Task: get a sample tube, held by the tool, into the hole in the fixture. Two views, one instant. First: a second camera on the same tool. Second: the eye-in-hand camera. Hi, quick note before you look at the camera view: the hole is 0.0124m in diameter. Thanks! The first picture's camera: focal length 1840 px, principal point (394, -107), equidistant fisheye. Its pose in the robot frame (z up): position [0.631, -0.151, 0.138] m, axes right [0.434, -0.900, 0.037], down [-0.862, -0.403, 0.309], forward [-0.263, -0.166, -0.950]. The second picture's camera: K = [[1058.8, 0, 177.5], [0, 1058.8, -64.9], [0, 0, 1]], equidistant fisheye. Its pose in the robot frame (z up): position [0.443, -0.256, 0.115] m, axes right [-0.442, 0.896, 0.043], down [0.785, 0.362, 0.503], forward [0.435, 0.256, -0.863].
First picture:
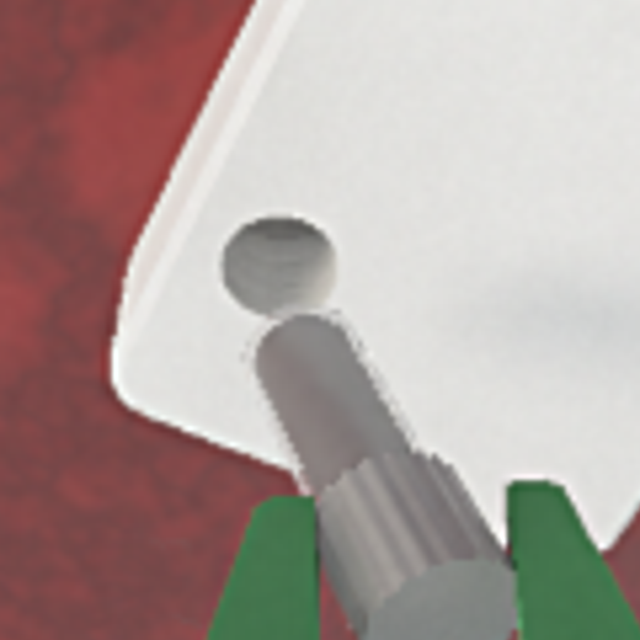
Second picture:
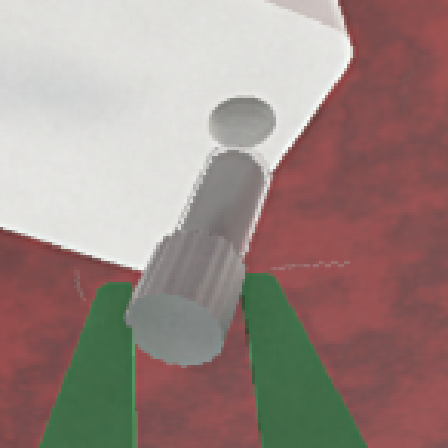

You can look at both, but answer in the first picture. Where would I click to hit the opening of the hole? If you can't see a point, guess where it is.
(279, 268)
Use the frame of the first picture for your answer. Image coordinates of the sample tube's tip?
(296, 346)
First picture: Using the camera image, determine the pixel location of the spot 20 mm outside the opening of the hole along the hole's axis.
(275, 373)
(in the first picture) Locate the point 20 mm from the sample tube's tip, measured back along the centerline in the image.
(366, 476)
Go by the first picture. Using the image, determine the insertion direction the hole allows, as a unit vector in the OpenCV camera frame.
[-0.04, -0.31, 0.95]
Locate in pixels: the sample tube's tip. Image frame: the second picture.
(238, 169)
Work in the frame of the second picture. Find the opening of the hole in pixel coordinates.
(241, 123)
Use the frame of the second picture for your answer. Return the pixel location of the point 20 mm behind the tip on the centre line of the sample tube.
(208, 244)
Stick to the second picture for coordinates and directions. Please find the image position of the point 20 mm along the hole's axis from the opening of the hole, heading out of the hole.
(252, 202)
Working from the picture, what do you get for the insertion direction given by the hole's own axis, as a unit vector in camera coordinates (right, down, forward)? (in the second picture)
[-0.04, -0.50, 0.86]
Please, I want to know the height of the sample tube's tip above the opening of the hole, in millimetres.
13
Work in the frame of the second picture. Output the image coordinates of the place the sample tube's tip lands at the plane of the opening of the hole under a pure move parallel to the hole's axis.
(231, 118)
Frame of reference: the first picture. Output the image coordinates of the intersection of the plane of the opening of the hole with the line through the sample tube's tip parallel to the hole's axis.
(297, 278)
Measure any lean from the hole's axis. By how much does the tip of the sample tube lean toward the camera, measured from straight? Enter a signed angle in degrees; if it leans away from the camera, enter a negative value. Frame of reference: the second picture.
-9°
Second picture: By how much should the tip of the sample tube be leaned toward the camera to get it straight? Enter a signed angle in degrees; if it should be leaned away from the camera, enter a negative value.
9°
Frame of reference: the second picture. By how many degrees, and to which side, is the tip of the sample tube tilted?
17° to the right
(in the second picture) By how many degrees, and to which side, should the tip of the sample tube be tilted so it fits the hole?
17° to the left
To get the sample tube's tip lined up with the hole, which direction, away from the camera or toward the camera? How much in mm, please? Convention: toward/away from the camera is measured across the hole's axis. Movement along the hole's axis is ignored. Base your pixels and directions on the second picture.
2 mm away
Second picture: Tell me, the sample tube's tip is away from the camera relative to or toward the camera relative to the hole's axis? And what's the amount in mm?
2 mm toward
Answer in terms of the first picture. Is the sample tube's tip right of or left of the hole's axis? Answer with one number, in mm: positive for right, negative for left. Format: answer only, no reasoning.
2
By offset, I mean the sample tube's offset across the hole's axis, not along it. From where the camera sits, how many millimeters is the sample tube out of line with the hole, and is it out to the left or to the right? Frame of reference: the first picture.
2 mm, to the right
